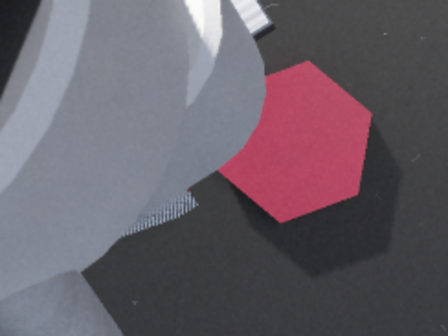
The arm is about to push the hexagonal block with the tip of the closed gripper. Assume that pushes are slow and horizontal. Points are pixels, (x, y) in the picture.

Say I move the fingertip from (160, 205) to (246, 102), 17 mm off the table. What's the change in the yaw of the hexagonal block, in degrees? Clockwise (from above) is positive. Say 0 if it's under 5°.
19
